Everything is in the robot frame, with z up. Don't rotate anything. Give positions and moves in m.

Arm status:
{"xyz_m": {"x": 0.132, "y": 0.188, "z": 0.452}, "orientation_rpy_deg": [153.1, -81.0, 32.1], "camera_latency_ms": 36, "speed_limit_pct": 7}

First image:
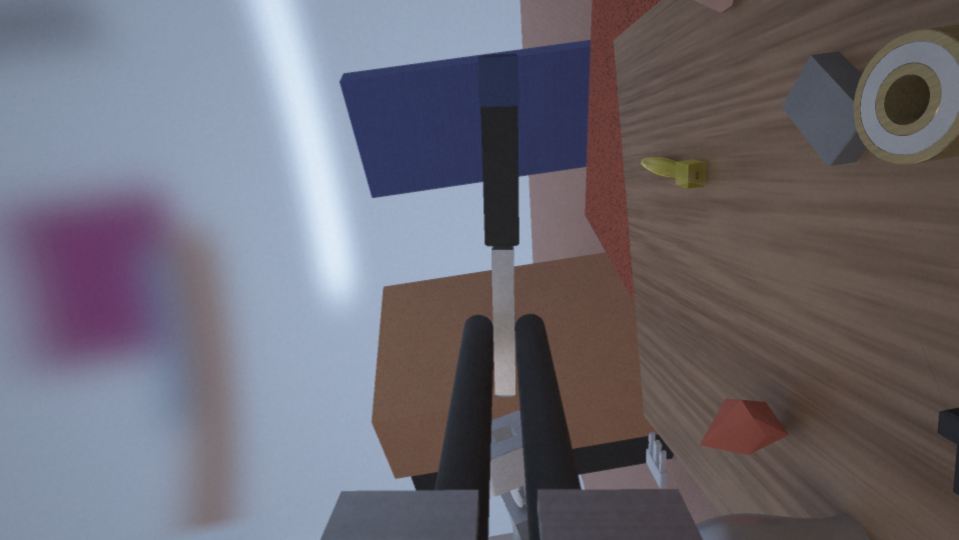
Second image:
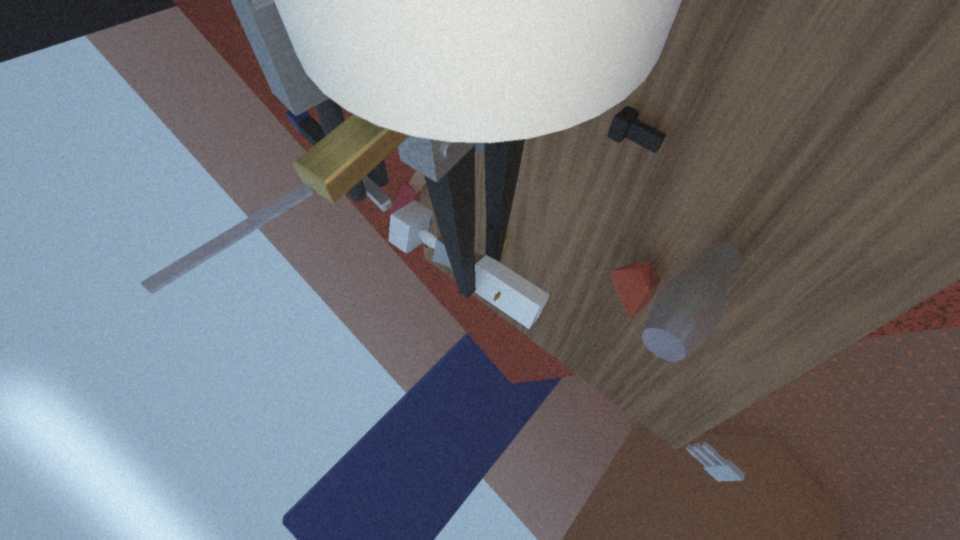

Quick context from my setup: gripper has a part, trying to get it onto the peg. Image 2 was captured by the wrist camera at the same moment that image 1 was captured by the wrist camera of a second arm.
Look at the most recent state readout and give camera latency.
36 ms

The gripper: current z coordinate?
0.452 m
